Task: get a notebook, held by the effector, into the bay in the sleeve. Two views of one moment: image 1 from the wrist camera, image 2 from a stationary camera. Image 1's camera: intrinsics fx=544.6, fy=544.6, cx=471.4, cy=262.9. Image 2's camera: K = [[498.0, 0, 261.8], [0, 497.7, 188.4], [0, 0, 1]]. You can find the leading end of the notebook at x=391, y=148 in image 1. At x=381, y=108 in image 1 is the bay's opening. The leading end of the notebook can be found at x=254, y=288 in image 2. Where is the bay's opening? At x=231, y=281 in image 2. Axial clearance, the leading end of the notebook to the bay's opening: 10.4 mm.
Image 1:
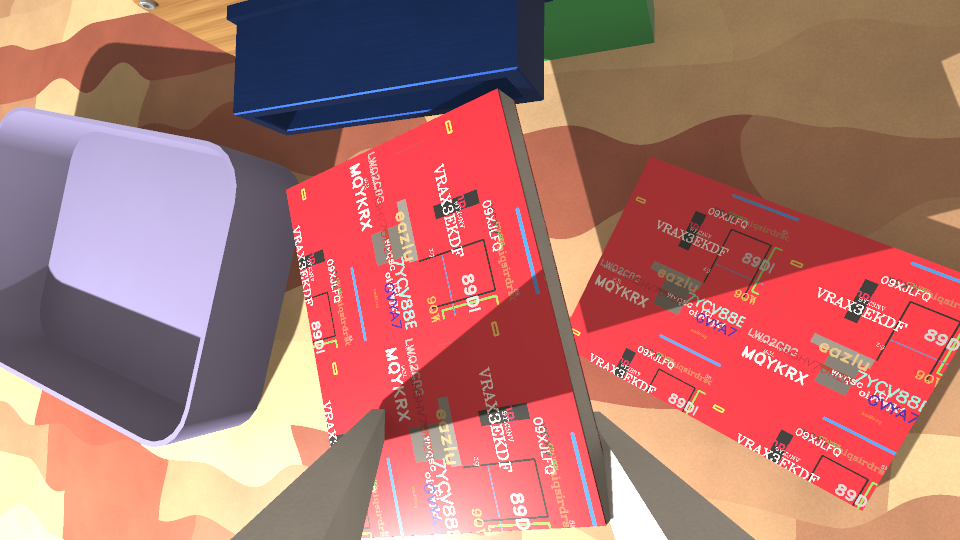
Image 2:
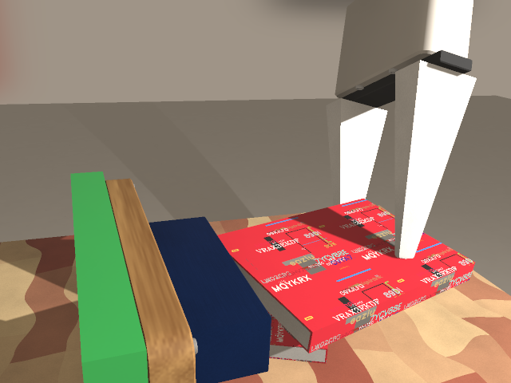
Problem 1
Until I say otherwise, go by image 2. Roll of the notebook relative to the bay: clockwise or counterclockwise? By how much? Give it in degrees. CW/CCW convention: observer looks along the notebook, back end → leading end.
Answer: counterclockwise, 6°
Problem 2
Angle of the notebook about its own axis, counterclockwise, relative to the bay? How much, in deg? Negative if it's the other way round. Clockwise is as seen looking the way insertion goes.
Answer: 6
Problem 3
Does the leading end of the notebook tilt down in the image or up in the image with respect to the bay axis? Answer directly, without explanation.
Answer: down
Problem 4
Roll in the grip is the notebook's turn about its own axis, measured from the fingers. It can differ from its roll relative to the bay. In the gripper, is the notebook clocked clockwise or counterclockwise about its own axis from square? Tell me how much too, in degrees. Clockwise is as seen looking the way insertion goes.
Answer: counterclockwise, 30°
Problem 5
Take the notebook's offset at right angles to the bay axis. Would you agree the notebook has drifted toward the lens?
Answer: No
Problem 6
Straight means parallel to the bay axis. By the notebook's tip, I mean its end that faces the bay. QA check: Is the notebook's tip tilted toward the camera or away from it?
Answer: The tip is tilted 12° toward the camera.
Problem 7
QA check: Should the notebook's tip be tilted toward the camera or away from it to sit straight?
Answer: The tip should be tilted 12° away from the camera.
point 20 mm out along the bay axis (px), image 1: x=379, y=177
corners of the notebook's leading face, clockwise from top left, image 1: x=286, y=189, x=497, y=88, x=514, y=100, x=310, y=194
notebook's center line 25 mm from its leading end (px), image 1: x=407, y=229
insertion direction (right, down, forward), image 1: [0.01, -1.00, 0.06]
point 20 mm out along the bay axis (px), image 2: x=275, y=274
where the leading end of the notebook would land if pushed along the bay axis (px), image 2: x=231, y=292
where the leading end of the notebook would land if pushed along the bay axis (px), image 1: x=391, y=114
